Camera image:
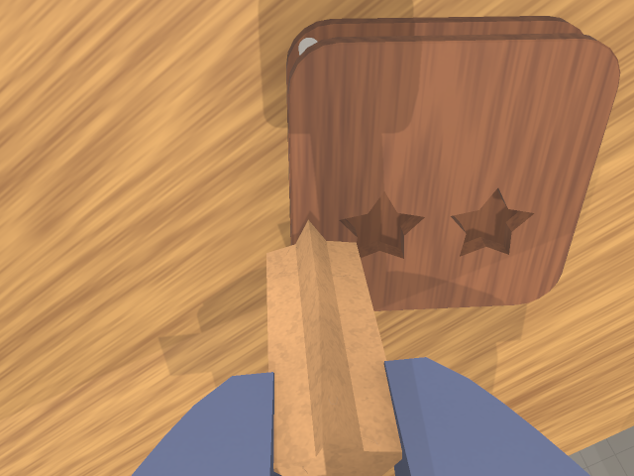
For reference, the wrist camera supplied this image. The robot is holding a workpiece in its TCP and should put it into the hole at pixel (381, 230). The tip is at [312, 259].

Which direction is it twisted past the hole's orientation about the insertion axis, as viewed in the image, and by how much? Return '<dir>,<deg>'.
counterclockwise,5
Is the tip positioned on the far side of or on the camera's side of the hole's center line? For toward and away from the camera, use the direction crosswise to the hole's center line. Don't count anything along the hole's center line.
camera's side
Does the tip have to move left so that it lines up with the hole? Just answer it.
no
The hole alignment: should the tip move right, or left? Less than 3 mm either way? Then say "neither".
right
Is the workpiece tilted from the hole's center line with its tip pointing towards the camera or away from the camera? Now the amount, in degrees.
away, 2°
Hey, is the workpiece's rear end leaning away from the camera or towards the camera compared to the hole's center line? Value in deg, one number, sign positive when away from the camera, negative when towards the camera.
-2
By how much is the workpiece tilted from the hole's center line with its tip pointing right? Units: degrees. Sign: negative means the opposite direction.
-1
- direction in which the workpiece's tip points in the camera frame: [-0.08, -0.53, 0.84]
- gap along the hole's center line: 11.5 mm
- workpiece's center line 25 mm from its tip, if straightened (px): [320, 332]
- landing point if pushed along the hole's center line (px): [309, 233]
